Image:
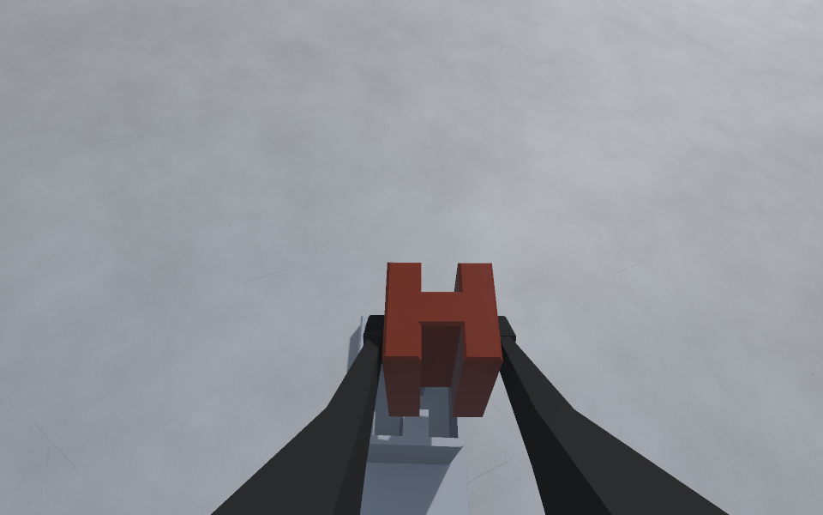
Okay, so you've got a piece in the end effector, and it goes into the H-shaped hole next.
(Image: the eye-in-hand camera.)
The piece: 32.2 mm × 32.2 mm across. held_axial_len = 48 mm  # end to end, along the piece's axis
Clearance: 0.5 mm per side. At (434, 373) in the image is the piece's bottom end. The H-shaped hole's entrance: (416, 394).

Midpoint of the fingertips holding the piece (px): (437, 329)
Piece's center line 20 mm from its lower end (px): (437, 349)
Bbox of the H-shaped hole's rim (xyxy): [372, 354, 457, 437]
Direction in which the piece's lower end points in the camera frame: [0.00, 0.60, 0.80]
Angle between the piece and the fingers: 48.8°
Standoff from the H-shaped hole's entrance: 2.4 cm
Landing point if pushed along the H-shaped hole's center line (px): (426, 394)

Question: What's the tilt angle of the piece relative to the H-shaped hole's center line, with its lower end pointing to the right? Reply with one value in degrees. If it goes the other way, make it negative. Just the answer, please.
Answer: 5.7

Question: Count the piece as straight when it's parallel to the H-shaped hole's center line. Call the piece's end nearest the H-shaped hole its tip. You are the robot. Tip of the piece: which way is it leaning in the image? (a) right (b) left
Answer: a
